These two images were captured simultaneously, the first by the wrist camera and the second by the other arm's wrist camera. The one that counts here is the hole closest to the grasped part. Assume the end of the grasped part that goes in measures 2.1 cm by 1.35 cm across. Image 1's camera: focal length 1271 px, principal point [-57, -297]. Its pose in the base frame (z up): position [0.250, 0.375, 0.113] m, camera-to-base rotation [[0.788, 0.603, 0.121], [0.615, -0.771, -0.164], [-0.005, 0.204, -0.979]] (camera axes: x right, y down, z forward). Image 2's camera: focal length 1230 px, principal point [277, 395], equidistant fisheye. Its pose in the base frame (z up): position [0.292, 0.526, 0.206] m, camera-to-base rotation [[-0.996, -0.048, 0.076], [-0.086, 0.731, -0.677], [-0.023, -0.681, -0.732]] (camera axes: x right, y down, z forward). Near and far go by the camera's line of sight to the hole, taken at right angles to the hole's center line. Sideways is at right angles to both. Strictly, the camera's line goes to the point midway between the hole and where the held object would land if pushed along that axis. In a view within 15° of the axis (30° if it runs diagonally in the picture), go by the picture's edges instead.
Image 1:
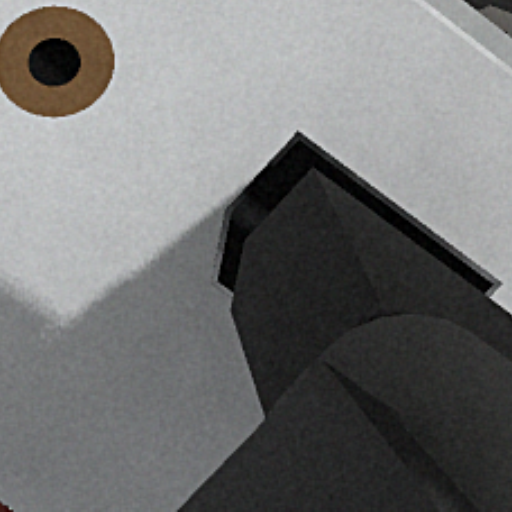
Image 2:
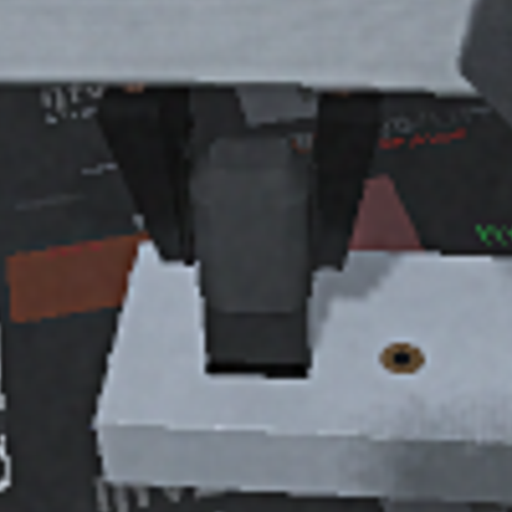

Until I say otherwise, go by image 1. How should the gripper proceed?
It's lined up and straight, so guide it straight in.
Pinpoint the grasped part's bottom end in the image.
[354, 299]
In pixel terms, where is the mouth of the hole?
[340, 271]
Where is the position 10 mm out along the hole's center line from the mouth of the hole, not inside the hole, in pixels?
[381, 357]
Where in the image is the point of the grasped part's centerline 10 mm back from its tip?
[398, 391]
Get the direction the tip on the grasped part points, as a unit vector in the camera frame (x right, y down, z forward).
[0.00, -0.21, 0.98]
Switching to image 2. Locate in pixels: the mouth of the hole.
[260, 352]
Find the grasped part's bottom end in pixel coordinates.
[259, 340]
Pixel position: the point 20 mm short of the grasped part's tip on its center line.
[255, 269]
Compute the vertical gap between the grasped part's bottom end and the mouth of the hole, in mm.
3.5
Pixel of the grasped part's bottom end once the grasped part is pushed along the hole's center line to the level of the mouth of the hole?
[260, 352]
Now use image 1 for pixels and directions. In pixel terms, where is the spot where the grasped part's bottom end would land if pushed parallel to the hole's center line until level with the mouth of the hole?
[341, 270]
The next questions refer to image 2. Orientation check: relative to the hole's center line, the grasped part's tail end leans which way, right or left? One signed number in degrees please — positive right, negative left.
0
